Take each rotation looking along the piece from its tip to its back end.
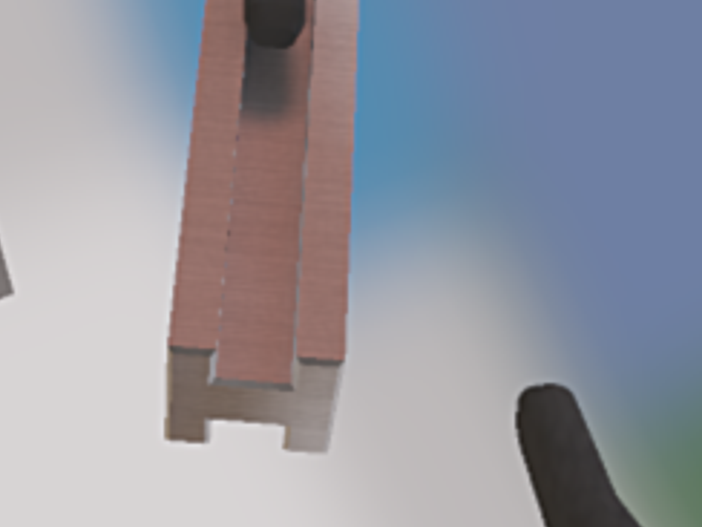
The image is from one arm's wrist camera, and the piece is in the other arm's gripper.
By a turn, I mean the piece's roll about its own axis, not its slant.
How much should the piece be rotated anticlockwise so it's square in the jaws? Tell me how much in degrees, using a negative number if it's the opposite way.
-5
